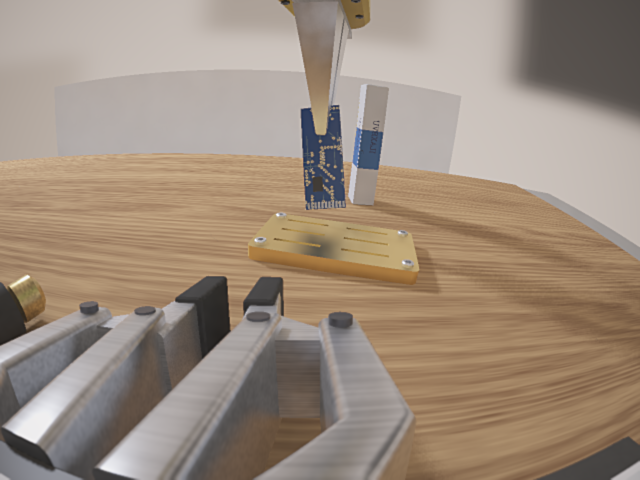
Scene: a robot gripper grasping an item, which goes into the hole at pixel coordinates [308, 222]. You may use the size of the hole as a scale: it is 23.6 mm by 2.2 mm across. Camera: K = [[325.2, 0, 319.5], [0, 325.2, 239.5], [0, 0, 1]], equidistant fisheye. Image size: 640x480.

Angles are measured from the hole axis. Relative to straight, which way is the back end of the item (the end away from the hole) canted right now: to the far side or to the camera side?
Far side
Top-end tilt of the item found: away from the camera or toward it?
The top end is tilted 19° away from the camera.
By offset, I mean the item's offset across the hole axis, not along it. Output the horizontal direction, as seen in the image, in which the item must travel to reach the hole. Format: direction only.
left
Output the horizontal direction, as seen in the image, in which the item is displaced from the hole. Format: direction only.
right
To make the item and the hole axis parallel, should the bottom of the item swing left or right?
left
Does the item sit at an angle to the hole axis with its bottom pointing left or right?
right
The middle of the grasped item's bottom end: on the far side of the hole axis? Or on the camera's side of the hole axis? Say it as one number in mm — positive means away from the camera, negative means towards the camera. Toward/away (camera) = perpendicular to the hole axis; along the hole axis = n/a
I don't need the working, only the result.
+2.3
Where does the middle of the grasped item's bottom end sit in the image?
(325, 208)
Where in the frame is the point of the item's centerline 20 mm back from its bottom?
(323, 173)
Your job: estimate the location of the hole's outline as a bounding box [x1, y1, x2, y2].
[287, 219, 328, 226]
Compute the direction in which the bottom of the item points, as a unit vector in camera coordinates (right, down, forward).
[0.05, 0.99, 0.09]
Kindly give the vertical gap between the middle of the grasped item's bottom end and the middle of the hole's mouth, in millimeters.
8.5
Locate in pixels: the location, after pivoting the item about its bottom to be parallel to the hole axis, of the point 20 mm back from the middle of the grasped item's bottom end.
(329, 174)
